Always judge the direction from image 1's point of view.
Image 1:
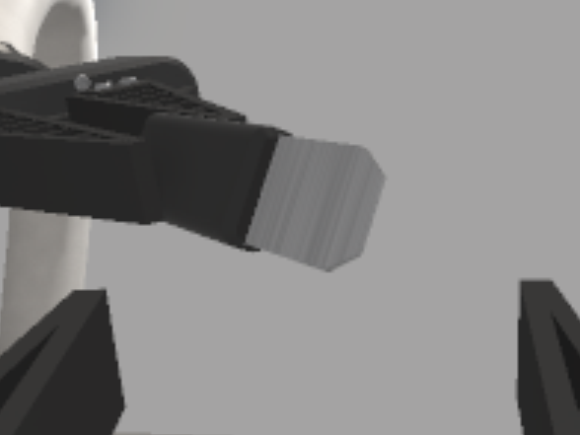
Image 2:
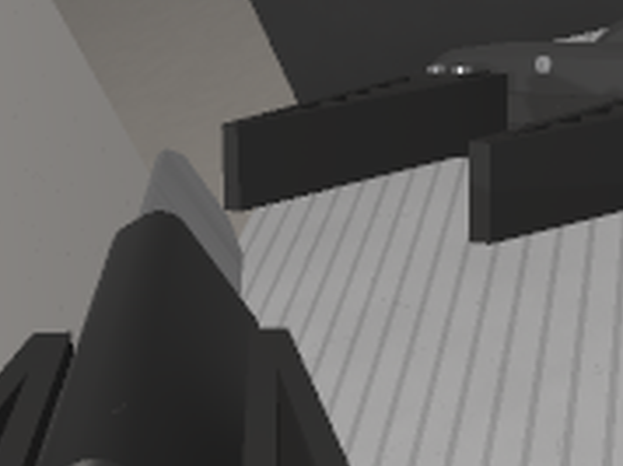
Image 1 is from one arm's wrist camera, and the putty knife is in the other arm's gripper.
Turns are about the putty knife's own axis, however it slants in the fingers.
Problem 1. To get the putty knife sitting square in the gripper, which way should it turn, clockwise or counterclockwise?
counterclockwise
